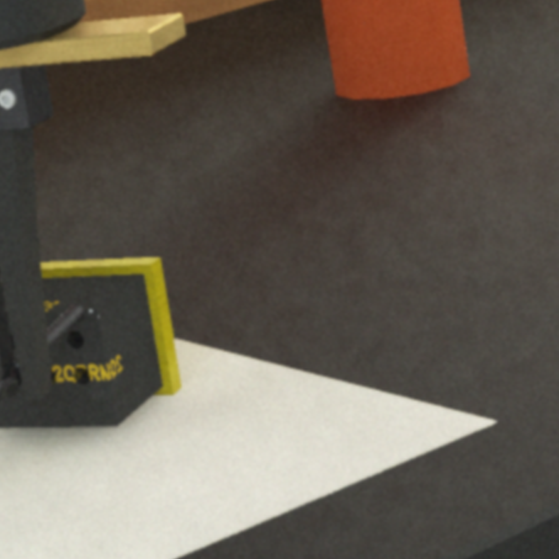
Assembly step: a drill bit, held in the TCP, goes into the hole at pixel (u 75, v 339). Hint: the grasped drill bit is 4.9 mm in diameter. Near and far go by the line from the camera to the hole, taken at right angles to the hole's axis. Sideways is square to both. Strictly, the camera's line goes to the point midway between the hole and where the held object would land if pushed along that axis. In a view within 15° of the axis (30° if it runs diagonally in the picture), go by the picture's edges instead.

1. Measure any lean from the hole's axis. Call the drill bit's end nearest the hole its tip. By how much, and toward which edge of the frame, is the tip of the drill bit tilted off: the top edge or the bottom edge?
5.3° toward the top edge
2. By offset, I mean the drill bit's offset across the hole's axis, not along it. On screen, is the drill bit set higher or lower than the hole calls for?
higher
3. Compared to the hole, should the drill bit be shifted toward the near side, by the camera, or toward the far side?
Toward the far side, 7 mm.
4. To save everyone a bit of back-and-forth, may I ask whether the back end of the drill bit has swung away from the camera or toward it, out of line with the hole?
Away
